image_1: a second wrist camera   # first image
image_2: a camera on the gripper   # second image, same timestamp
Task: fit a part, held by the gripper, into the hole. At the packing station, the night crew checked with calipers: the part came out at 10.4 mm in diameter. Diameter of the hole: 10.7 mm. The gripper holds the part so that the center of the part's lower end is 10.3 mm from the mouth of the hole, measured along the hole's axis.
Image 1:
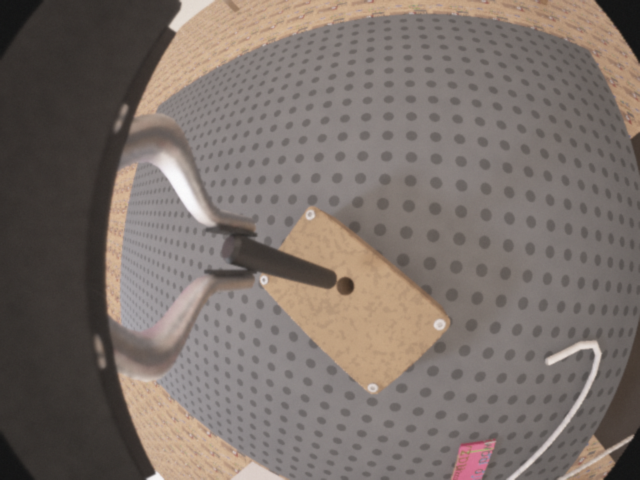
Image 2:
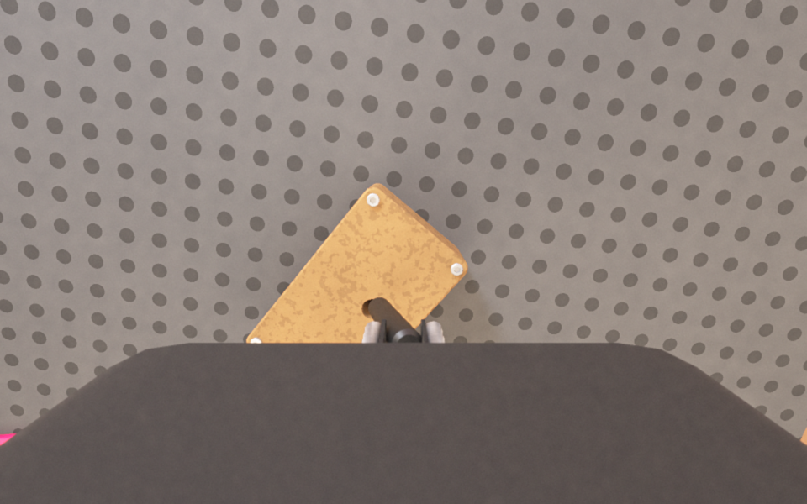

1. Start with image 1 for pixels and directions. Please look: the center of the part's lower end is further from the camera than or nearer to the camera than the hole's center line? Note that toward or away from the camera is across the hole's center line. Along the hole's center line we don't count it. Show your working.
Image 1: leading end at (329,279), hole at (345,286)
Image 2: leading end at (378,307), hole at (372,309)
Let g be the gap along the axis, d the offset away from image 1's camera, and s the offset downward in image 1
s ≈ -5.1 mm
In image 1 it looks 6.8 mm out along the axis: 0.32 g + 0.95 d + 0.06 s = 6.8
In image 2 it looks -1.3 mm out along the axis: 0.39 g - 0.83 d + 0.39 s = -1.3
Solving: g = 10.3 mm, d = 4.0 mm
Answer: Further
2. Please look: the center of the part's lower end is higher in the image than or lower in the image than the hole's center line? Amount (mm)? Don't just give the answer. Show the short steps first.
Leading end at (329,279), hole at (345,286)
Gap along the axis ≈ 10.3 mm
Pushed straight in, it lands at (336,278)
Its miss has a component of 9.2 px toward the top of the picture
Scale that way ≈ 1.78 px/mm
Offset = 9.2 / 1.78 = 5.2 mm
Answer: Higher, 5.2 mm
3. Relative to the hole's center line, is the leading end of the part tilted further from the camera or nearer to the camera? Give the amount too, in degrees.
Nearer, 8°
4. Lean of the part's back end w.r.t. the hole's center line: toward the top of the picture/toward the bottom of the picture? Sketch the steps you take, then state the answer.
Leading end at (329,279)
50 mm back along its center line: (255,256)
If it were straight, that would be at (273,288)
The difference has a component of 36.3 px toward the top of the picture
At about 2.92 px/mm, that's 36.3 / 2.92 = 12.4 mm
Its back end leans asin(12.4 / 50) = 14° that way, so its leading end points toward the bottom of the picture
Answer: Up
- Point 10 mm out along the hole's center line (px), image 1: (339,287)
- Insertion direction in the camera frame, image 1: [0.41, 0.08, 0.91]
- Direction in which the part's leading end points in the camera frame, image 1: [0.57, 0.28, 0.78]
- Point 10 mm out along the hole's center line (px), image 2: (370,317)
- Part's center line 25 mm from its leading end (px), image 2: (387,319)
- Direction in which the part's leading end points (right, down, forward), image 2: [-0.21, -0.05, 0.98]
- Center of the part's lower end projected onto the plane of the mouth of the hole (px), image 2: (380,299)
